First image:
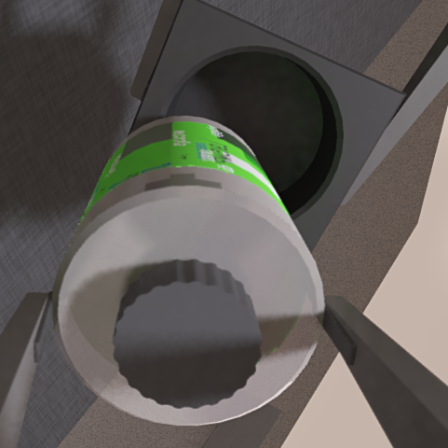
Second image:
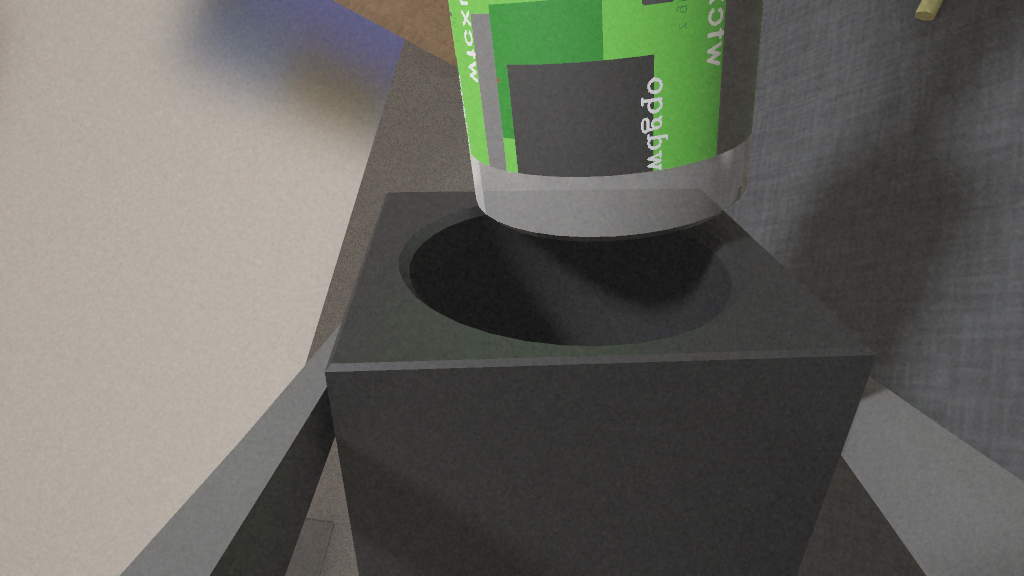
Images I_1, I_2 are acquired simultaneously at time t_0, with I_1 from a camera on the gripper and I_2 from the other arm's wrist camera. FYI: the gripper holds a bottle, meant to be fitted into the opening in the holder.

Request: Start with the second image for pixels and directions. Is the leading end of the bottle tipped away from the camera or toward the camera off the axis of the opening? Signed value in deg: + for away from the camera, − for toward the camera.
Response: 2
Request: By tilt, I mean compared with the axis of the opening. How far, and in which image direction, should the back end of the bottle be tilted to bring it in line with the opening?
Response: 7° to the right
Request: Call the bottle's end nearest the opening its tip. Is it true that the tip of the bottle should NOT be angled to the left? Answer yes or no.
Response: no
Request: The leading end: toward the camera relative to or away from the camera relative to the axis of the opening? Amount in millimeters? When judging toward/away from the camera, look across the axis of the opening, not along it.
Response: Away, 31.2 mm
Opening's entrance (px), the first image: (246, 145)
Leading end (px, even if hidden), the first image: (181, 199)
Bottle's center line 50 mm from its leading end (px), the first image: (182, 246)
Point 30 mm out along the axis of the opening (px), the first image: (246, 160)
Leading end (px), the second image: (606, 189)
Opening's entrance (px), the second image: (568, 253)
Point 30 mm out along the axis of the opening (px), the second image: (577, 108)
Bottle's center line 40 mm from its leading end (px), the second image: (601, 16)
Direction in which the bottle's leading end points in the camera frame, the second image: [0.11, 0.86, 0.49]
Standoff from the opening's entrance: 4.2 mm
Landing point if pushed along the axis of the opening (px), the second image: (605, 205)
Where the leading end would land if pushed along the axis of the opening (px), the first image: (182, 197)
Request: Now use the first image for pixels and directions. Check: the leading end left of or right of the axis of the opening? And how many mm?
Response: Left, 24.0 mm
